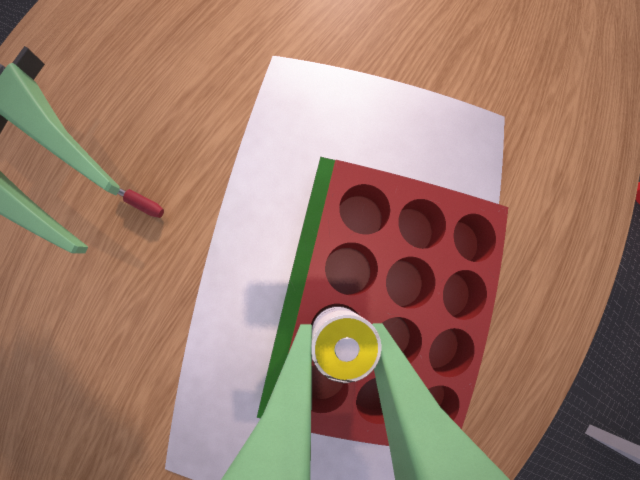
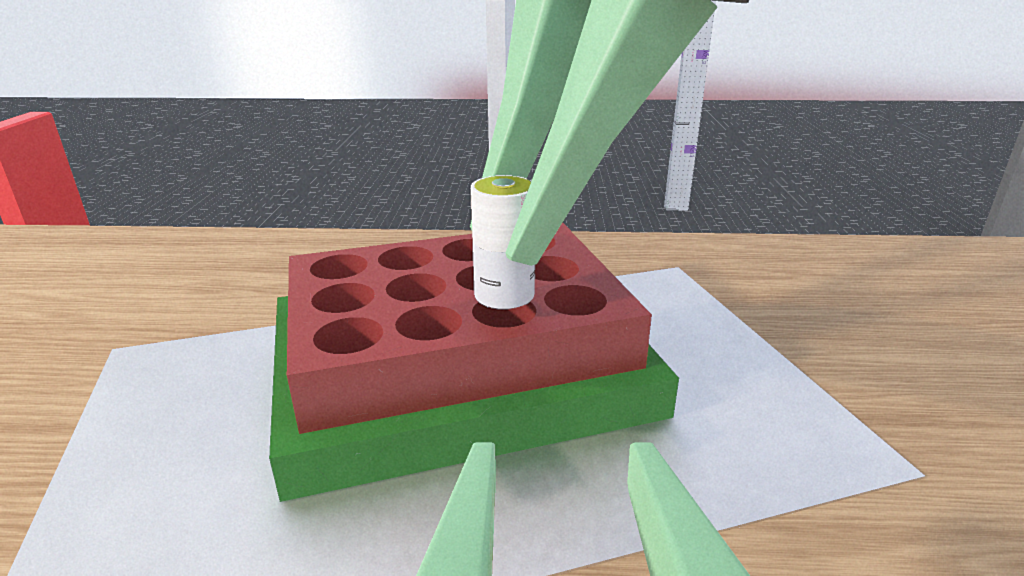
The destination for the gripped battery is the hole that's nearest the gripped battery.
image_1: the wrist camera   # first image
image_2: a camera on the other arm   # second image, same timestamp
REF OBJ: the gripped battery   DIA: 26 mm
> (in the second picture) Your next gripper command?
It's lined up and straight, so guide it straight in.
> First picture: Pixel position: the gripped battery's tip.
(337, 332)
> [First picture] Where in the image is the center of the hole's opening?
(337, 330)
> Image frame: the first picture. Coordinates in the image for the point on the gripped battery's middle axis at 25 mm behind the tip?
(341, 339)
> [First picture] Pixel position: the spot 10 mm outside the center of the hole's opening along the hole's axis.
(338, 332)
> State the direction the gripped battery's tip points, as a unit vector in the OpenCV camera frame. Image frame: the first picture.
[0.00, 0.13, 0.99]
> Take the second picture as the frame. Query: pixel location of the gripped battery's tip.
(504, 294)
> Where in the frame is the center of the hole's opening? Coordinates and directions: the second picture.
(504, 310)
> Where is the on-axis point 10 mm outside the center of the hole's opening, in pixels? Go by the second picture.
(504, 290)
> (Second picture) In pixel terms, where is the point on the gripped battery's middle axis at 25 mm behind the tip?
(503, 242)
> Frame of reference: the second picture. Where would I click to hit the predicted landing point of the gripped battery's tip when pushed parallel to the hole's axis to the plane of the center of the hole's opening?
(504, 310)
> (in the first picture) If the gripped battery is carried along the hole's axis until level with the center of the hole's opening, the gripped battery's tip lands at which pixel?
(336, 330)
